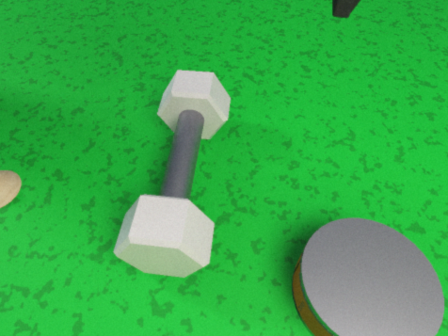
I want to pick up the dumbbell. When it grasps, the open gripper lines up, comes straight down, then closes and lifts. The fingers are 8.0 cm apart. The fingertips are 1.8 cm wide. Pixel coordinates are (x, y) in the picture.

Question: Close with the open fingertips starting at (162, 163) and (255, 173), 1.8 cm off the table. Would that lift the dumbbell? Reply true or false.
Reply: true
